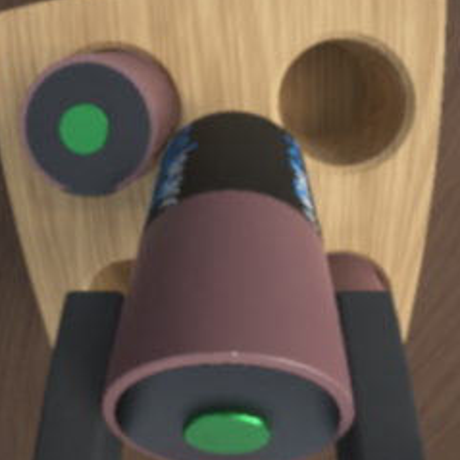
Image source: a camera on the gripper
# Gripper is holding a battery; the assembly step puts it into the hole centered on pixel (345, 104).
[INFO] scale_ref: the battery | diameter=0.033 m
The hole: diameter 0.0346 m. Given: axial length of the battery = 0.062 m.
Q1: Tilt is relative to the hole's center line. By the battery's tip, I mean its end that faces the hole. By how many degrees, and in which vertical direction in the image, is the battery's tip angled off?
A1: 14° up
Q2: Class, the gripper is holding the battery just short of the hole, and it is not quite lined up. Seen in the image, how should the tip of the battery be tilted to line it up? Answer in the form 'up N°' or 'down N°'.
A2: down 14°
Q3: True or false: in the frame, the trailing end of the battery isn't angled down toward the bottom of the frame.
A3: False
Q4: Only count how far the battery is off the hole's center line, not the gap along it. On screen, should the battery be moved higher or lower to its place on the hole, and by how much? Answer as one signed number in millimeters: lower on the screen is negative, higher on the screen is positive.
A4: +15.5 mm
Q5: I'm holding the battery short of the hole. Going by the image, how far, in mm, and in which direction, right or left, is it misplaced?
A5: 28.4 mm, left
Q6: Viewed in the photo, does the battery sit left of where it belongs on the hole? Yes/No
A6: Yes
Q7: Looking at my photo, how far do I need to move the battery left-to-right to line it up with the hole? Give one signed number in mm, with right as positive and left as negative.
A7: +28.4 mm
